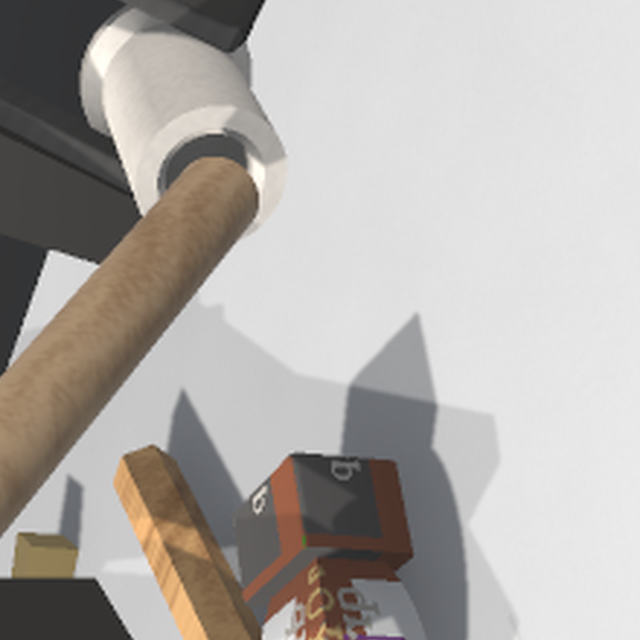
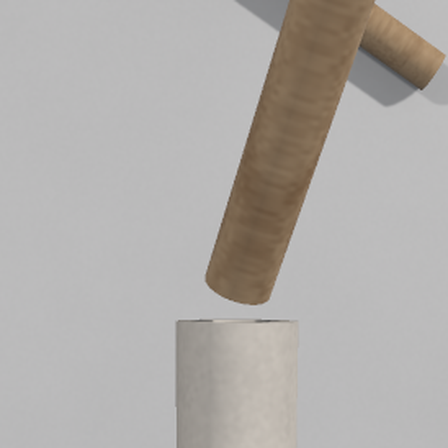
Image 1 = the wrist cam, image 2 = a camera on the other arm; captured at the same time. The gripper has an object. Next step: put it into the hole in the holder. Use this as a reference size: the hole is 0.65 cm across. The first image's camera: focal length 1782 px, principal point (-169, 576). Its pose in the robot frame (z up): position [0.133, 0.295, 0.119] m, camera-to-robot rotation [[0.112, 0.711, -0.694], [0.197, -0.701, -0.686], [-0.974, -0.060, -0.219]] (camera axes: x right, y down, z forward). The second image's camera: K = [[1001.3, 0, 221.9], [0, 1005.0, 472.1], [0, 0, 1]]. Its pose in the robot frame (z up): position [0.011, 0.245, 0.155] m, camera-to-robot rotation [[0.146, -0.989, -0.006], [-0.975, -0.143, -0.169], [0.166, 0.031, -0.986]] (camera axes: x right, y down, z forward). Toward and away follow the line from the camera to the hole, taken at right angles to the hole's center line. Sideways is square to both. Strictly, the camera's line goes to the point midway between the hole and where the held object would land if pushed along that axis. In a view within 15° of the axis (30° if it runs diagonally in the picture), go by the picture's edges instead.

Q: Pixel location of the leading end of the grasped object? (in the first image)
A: (218, 196)
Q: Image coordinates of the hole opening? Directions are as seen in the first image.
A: (210, 179)
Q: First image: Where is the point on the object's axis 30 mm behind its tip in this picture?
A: (38, 409)
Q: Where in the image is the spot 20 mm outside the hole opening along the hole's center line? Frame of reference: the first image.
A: (265, 297)
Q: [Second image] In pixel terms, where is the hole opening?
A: (237, 321)
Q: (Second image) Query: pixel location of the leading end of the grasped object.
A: (237, 286)
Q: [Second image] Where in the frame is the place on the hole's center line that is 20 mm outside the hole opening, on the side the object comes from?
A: (238, 90)
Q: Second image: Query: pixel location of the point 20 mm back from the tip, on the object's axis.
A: (310, 66)
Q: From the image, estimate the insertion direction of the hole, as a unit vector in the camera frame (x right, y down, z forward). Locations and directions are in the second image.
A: [0.00, 0.98, 0.18]
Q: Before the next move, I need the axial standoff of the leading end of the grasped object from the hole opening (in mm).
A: 3.1 mm
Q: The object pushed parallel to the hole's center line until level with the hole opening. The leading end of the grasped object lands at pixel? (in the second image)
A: (237, 321)
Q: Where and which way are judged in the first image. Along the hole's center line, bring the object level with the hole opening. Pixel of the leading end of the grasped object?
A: (210, 180)
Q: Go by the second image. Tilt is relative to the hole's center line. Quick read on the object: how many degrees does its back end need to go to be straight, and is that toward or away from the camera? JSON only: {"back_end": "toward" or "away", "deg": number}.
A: {"back_end": "away", "deg": 27}
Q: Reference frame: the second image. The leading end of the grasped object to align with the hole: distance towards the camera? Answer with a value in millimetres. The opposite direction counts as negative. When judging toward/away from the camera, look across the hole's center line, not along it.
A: 0.0
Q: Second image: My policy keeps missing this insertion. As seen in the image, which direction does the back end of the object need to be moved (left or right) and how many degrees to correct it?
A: Left, 16 degrees
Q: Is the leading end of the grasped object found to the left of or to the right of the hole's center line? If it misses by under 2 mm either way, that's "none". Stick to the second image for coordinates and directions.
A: none
